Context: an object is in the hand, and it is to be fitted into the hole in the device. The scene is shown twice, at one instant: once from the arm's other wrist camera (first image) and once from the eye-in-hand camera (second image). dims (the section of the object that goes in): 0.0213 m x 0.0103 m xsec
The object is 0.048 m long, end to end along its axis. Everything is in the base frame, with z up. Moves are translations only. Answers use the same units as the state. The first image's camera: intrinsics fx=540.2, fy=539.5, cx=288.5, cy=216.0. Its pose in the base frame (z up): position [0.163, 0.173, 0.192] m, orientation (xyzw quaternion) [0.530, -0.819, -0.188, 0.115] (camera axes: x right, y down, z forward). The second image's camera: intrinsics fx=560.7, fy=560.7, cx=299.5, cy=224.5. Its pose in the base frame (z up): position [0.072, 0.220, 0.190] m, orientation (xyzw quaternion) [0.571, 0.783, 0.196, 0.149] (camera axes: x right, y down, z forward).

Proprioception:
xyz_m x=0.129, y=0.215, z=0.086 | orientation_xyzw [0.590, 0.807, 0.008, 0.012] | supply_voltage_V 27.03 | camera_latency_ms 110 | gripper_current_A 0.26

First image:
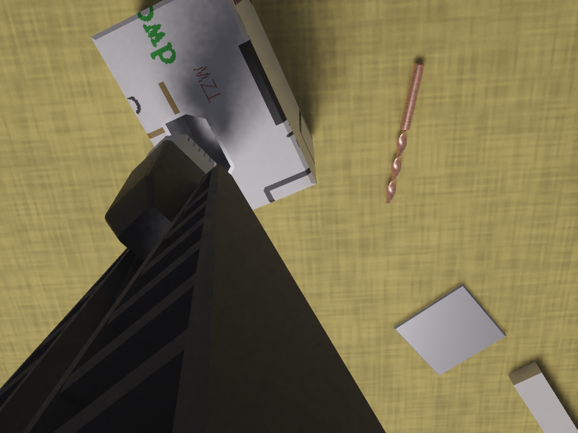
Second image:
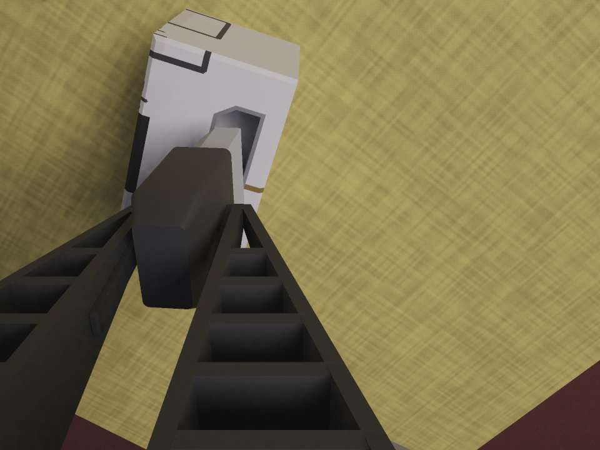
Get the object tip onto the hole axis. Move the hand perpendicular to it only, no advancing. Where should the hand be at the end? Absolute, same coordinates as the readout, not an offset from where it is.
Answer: x=0.129, y=0.215, z=0.086

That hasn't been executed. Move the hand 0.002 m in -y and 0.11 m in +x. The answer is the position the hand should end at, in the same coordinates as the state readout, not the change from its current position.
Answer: x=0.239, y=0.213, z=0.086
